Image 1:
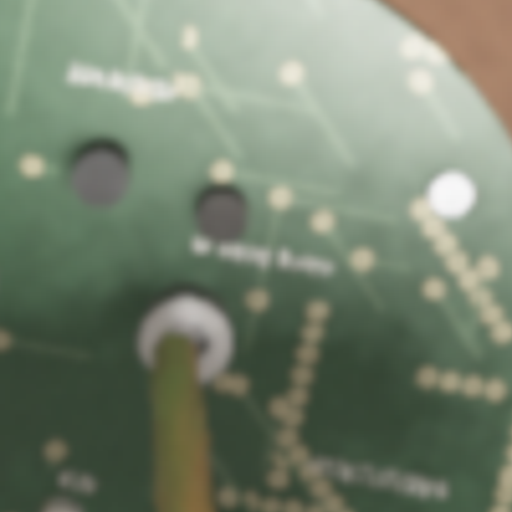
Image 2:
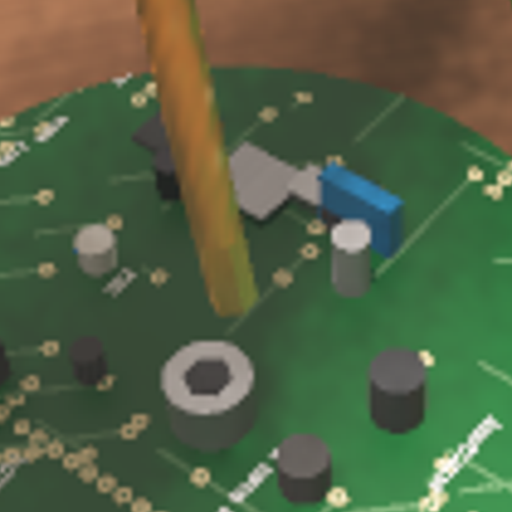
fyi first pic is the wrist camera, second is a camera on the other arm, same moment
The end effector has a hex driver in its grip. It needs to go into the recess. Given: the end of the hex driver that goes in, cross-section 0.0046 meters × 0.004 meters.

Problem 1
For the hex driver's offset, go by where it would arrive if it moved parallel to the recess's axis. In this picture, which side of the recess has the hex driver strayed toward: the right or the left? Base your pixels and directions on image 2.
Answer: It has strayed toward the right.

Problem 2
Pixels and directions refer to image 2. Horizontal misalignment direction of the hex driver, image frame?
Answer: right

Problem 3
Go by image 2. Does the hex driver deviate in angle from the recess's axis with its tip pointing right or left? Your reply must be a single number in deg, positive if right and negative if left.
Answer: 4.6

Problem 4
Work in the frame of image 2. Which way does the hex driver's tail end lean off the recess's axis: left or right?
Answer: Left

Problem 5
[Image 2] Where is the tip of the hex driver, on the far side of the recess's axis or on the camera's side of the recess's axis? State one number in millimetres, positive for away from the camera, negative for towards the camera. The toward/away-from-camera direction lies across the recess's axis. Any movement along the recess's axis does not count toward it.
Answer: -1

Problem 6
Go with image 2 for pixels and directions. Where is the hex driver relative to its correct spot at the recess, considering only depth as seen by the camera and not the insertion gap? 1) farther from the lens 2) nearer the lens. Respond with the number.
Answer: 2
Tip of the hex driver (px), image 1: [173, 350]
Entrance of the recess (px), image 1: [185, 342]
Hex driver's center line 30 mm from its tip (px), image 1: [183, 487]
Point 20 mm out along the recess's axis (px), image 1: [185, 409]
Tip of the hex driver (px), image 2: [234, 300]
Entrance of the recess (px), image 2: [207, 376]
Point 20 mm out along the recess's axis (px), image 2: [190, 245]
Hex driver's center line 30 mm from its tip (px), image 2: [180, 69]
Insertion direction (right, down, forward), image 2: [-0.03, 0.49, 0.87]
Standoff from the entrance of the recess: 12 mm
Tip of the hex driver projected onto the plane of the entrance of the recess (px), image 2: [242, 379]
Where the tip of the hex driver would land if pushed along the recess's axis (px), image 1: [174, 310]

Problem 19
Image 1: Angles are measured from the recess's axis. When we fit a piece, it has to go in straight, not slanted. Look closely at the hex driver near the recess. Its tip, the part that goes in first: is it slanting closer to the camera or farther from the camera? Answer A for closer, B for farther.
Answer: A

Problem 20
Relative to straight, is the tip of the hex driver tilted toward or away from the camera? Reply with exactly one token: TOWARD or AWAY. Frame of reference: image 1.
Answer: TOWARD
